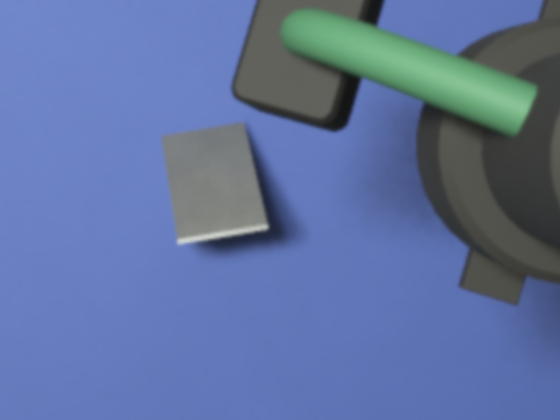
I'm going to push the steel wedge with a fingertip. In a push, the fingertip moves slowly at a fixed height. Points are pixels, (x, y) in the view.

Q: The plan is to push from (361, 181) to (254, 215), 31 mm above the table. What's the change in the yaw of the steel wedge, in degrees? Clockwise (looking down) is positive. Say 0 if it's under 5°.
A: 14
